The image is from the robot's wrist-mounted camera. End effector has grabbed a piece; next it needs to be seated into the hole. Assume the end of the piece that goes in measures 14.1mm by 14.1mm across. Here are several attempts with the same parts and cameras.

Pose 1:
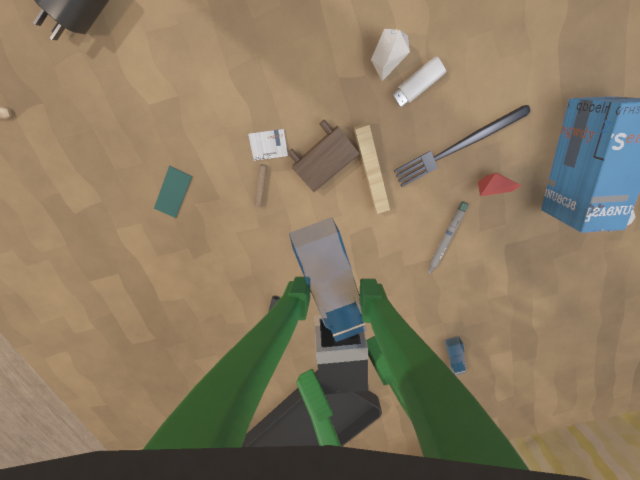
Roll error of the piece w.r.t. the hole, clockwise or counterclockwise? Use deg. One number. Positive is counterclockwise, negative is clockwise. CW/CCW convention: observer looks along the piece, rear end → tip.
8.5
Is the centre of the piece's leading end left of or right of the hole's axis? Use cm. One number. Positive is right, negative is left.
0.37

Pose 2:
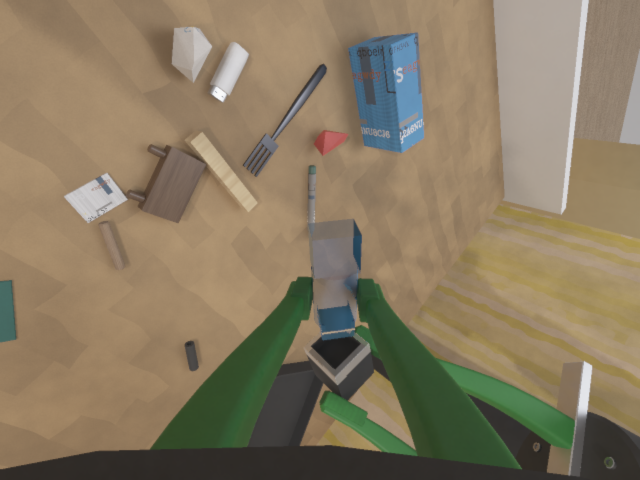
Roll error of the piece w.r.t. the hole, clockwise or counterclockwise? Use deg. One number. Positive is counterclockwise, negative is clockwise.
-32.0
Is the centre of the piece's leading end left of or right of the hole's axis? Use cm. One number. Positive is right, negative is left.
0.23

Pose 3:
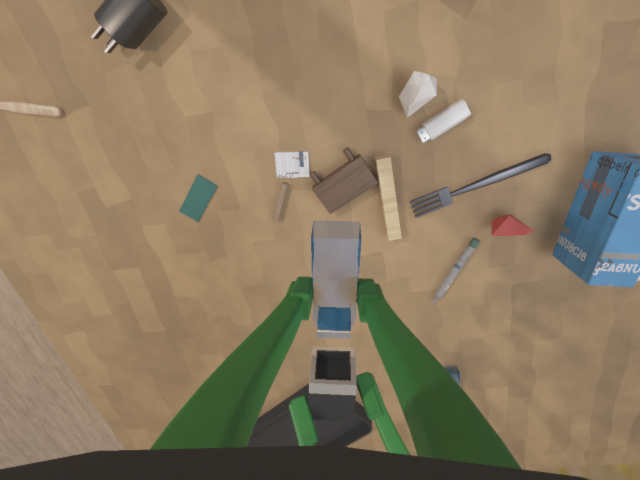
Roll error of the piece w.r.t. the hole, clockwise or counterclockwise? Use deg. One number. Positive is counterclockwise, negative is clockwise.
0.0
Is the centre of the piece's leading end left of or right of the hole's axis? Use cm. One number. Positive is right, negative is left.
0.00

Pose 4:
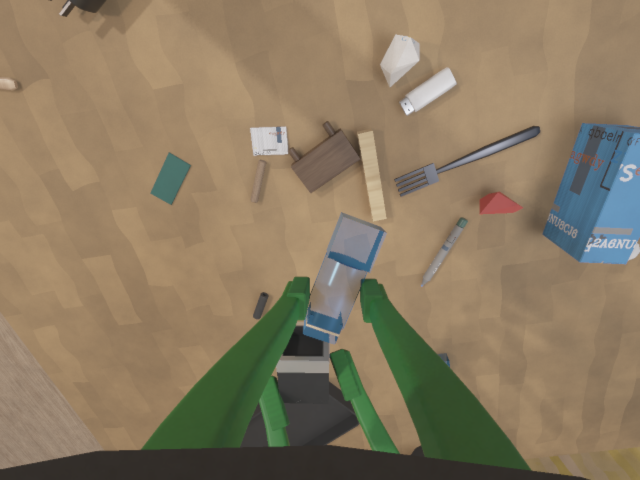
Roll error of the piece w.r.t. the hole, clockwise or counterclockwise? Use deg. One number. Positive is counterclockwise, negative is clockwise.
-1.5
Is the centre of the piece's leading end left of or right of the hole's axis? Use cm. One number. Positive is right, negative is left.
0.64
